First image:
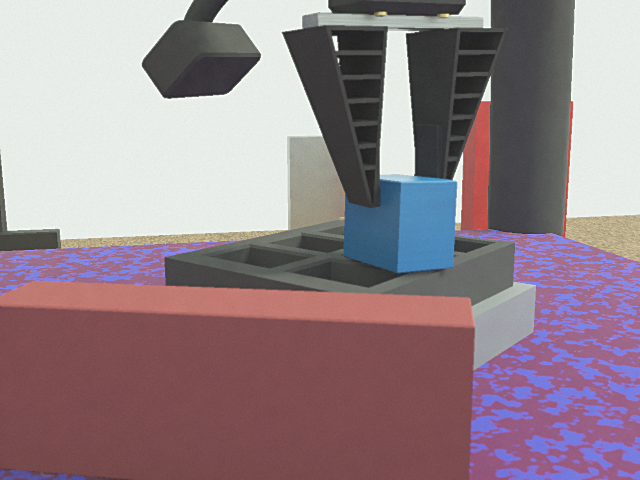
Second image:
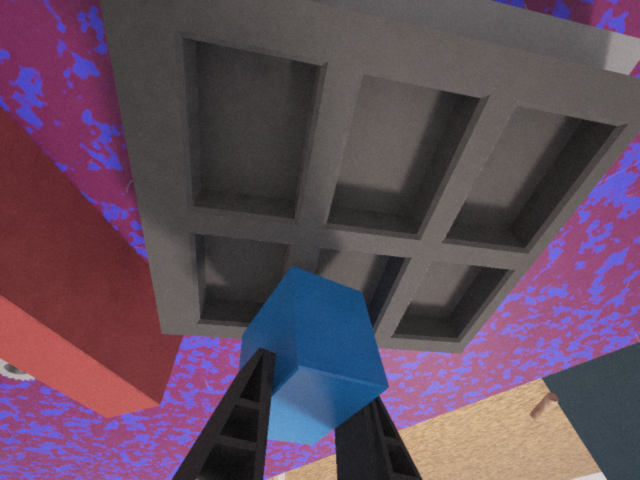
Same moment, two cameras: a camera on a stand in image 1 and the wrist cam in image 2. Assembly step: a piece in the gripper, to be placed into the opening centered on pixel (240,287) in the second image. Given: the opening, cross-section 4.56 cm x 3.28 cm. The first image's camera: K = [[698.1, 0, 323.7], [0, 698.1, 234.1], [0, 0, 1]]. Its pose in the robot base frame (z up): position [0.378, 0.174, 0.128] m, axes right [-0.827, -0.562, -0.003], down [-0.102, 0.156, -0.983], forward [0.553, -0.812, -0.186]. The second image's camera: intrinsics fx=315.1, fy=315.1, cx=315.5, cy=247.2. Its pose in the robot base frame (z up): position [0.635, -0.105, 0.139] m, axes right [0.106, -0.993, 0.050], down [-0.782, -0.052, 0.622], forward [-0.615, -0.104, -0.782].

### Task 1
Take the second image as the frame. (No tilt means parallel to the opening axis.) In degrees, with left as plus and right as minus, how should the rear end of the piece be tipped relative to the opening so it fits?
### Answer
+2.8°
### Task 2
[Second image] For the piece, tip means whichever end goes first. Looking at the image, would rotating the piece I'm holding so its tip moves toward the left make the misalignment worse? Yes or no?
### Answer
Yes
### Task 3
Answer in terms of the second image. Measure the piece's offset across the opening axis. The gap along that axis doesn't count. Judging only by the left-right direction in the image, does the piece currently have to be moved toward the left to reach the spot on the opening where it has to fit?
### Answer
Yes
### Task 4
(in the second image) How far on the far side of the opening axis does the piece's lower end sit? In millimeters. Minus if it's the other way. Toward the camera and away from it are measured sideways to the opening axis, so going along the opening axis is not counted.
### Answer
11.5
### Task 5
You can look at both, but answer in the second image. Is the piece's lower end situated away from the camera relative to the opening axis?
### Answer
Yes
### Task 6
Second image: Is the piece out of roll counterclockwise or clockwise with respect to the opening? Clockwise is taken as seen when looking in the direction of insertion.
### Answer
Clockwise
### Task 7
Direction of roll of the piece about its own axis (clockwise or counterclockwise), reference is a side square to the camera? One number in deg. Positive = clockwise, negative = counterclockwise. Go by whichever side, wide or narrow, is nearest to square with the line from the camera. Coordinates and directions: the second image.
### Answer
32.3
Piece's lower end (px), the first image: (396, 262)
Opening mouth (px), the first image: (347, 271)
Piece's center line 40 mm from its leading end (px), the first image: (399, 178)
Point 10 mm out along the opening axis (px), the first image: (347, 250)
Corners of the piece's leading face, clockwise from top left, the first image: (345, 257), (395, 252), (450, 268), (397, 273)
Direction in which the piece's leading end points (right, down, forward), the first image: [-0.03, 0.99, 0.15]
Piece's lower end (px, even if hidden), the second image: (299, 312)
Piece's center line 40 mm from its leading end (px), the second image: (307, 411)
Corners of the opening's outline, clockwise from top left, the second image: (193, 235), (290, 246), (276, 327), (199, 321)
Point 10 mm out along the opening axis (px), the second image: (237, 307)
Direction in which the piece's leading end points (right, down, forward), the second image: [-0.10, -0.63, 0.77]
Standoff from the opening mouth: 1.2 mm
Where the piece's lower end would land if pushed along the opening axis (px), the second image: (299, 310)
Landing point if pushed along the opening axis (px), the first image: (396, 264)
